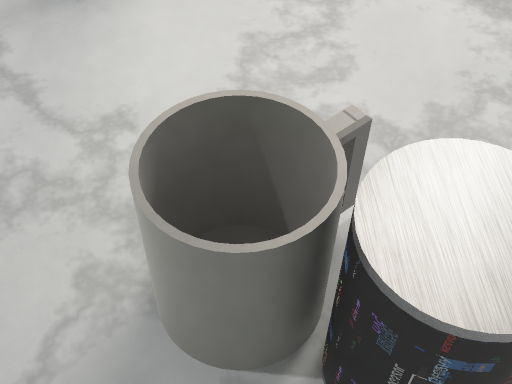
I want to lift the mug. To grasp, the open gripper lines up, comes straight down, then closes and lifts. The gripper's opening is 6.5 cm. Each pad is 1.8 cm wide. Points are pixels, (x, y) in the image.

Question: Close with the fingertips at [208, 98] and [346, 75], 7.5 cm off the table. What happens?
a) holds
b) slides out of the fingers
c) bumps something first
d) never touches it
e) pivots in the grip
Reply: d
